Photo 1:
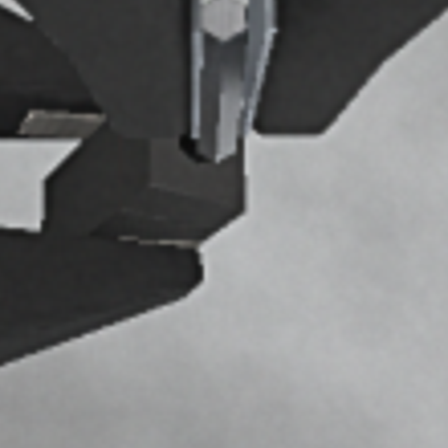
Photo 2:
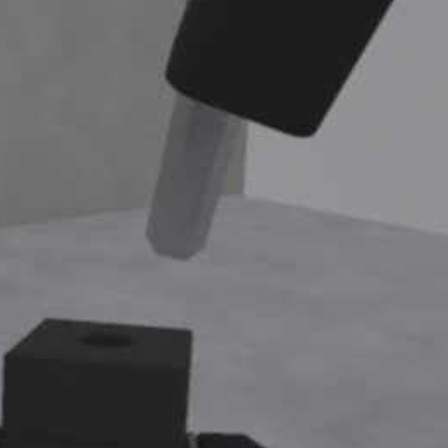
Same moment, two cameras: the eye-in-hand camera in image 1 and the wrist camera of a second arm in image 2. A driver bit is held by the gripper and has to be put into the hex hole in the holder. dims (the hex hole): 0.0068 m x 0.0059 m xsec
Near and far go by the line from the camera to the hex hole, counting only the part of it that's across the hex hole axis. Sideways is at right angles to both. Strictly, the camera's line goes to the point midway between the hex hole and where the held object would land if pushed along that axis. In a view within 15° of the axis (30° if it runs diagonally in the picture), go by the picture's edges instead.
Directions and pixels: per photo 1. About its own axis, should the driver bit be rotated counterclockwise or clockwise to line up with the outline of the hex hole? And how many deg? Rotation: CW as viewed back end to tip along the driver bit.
Clockwise, 2 deg
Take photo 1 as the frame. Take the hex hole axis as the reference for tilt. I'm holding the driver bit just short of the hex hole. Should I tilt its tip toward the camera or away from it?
Toward the camera.
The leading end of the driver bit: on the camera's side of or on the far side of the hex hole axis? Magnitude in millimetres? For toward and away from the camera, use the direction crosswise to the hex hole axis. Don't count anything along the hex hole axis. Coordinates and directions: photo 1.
Camera's side, 8 mm
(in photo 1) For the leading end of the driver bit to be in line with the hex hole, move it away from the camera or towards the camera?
Away
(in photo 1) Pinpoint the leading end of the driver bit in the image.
(216, 142)
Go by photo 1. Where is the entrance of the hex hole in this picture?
(198, 143)
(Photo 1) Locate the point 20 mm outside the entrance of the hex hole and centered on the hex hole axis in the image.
(277, 76)
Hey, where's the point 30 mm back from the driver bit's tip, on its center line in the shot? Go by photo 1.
(221, 48)
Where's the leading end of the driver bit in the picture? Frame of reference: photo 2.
(173, 244)
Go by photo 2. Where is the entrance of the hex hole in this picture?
(106, 339)
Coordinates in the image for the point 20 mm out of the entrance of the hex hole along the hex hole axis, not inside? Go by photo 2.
(116, 151)
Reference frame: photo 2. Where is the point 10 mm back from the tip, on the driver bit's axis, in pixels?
(195, 160)
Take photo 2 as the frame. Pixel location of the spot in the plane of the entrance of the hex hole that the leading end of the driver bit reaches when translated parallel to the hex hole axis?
(166, 354)
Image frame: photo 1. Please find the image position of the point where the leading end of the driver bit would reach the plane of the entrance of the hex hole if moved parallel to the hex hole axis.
(173, 177)
